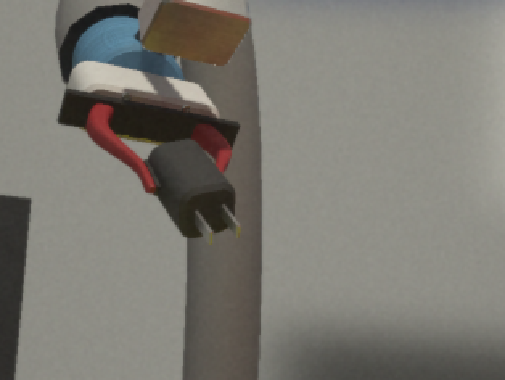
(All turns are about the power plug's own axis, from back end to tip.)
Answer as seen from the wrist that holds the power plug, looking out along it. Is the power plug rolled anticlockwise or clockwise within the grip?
Clockwise

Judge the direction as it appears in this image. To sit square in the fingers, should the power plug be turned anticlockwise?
No

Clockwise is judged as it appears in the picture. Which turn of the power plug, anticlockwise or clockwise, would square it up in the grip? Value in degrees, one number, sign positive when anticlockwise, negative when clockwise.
-18.3

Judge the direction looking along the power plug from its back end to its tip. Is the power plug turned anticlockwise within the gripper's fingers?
No
